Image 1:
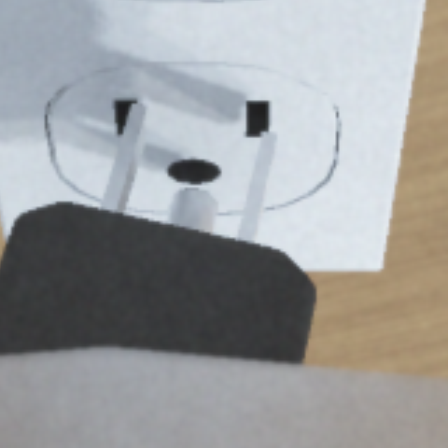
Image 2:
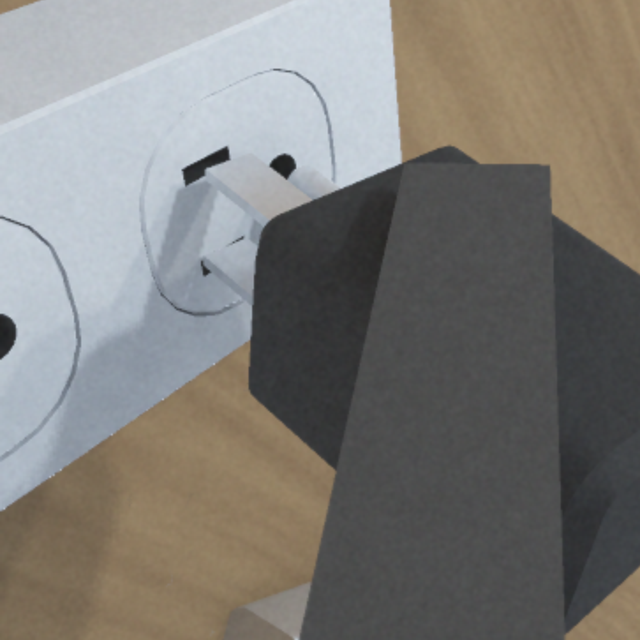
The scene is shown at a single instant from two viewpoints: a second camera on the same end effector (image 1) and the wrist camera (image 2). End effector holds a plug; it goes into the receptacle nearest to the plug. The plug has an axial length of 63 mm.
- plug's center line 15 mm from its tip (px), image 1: [165, 296]

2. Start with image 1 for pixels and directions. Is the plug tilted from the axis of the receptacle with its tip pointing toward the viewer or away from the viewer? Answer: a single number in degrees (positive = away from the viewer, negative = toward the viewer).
+7

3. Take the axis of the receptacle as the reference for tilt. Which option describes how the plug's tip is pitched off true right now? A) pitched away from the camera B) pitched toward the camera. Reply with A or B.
A
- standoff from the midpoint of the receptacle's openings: 0.002 m
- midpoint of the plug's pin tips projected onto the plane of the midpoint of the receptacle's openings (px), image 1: [200, 143]
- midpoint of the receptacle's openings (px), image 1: [193, 143]
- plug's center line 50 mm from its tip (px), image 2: [565, 435]
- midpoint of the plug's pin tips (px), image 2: [259, 194]
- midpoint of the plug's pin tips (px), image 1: [200, 165]
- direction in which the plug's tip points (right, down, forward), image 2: [-0.74, -0.55, 0.38]
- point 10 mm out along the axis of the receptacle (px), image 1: [190, 236]
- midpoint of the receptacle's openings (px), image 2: [246, 194]

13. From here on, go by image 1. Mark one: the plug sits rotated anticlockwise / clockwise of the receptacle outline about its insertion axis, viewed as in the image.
clockwise

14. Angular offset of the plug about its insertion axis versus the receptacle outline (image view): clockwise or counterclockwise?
clockwise
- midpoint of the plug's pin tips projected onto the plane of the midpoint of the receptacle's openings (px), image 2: [245, 188]
